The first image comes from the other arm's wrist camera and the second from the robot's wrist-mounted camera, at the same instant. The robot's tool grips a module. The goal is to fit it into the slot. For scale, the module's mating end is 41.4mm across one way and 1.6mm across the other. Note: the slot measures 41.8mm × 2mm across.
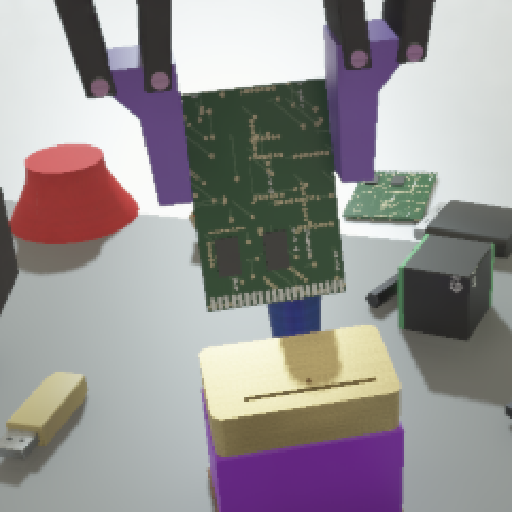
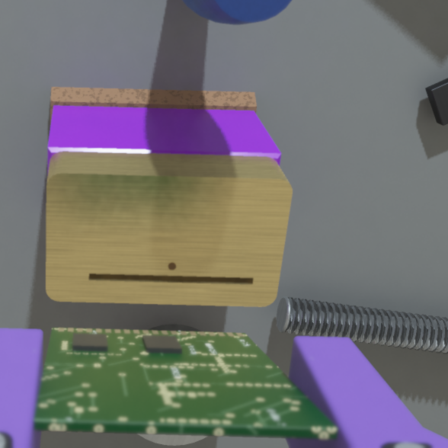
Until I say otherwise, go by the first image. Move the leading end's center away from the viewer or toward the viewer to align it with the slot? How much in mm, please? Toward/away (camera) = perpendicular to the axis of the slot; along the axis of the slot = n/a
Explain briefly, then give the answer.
The first image: leading end at x=277, y=301, slot at x=311, y=389
The second image: leading end at x=148, y=333, slot at x=170, y=279
Let g be the gap along the axis, d the offset away from the first image's camera, and s the offset to the right in the first image
s ≈ -8.8 mm
In the first image it looks 26.0 mm out along the axis: 0.76 g + 0.64 d + 0.01 s = 26.0
In the second image it looks 10.6 mm out along the axis: 0.5 g - 0.8 d + 0.33 s = 10.6
Solving: g = 31.8 mm, d = 3.0 mm
So: 3.0 mm toward
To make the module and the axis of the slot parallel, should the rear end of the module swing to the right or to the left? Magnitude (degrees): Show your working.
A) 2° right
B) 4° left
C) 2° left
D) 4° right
Leading end at x=277, y=301
50 mm back along its center line: x=256, y=129
If it were straight, that would be at x=268, y=148
The difference has a component of 11.5 px to the left
At about 3.67 px/mm, that's 11.5 / 3.67 = 3.1 mm
Its rear end leans asin(3.1 / 50) = 4° that way, so its leading end points to the right
So: D
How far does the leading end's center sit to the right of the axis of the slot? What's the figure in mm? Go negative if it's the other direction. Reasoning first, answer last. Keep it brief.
Leading end at x=277, y=301, slot at x=311, y=389
Gap along the axis ≈ 31.8 mm
Pushed straight in, it lands at x=282, y=384
Its miss has a component of 28.4 px to the left
Scale that way ≈ 3.22 px/mm
Offset = 28.4 / 3.22 = 8.8 mm
So: -8.8
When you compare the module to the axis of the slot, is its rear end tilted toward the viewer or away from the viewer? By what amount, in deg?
21° away
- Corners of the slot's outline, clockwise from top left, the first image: x=243, y=397, x=375, y=377, x=377, y=381, x=244, y=401
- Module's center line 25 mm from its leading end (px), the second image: x=159, y=362
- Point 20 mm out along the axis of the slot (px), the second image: x=179, y=321
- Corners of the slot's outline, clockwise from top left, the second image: x=89, y=273, x=253, y=277, x=252, y=284, x=88, y=280
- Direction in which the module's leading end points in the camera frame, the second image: [0.01, -0.06, 1.00]
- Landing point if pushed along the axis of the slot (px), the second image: x=139, y=263
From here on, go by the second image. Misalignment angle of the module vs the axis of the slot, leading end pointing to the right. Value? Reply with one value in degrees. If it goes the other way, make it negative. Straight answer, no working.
-4
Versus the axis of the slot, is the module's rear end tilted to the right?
Yes
